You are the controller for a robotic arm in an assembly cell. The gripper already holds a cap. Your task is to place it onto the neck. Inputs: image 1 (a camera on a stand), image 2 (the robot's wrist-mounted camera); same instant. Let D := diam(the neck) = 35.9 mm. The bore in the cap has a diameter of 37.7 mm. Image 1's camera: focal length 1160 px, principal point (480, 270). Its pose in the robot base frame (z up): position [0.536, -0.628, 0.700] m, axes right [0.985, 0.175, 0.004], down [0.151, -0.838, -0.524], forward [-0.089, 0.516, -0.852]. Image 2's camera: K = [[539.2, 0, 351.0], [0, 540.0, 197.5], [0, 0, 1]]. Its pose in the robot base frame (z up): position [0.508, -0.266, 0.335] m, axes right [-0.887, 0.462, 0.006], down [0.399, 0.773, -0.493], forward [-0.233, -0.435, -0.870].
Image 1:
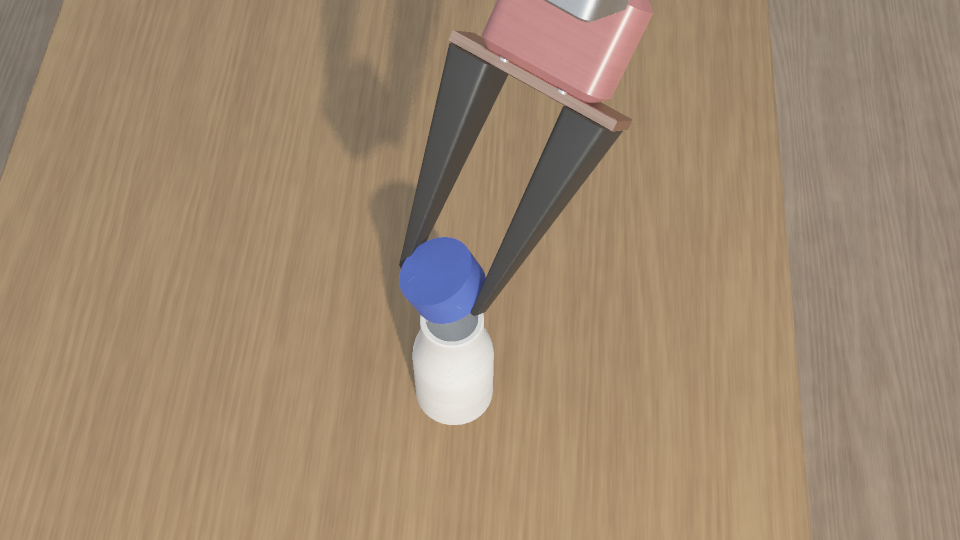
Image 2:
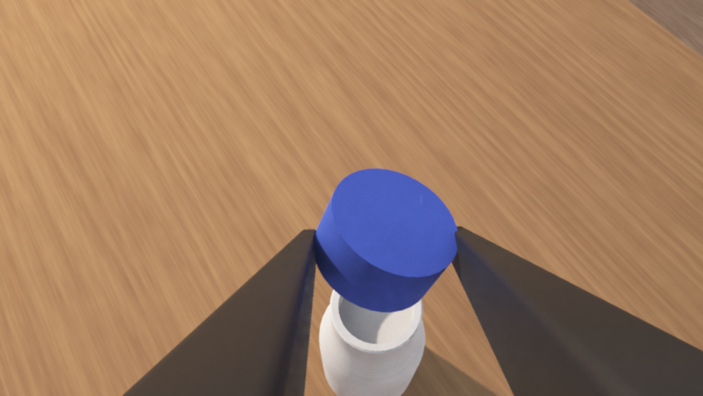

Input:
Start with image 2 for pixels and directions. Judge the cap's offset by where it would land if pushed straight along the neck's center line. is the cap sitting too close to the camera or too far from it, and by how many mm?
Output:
too far from the camera, 3.2 mm

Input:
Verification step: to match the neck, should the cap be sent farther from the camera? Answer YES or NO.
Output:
NO

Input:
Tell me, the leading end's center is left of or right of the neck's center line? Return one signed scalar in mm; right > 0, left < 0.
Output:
-3.3

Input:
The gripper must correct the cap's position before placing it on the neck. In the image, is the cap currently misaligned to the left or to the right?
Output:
To the left

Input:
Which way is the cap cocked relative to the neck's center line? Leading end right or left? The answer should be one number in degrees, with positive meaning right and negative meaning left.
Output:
-17

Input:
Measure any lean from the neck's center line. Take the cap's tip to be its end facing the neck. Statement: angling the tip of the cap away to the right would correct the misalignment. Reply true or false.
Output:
true

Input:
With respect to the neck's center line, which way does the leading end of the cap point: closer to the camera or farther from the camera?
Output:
closer

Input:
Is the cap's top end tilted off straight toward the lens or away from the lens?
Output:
Away from the lens, 15 degrees.
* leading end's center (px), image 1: (450, 290)
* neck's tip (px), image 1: (451, 318)
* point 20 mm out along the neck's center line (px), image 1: (451, 300)
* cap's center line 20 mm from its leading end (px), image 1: (435, 270)
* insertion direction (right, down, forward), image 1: [0.00, 0.52, 0.85]
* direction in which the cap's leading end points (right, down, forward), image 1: [0.38, 0.51, 0.77]
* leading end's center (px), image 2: (373, 256)
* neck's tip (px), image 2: (376, 305)
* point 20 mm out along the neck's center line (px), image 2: (379, 287)
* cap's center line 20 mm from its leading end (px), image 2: (396, 218)
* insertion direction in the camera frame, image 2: [-0.01, 0.49, 0.87]
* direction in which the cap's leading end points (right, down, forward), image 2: [-0.32, 0.64, 0.70]
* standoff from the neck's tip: 38.8 mm
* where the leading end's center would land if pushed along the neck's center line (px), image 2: (369, 296)
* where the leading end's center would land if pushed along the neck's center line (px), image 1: (451, 325)
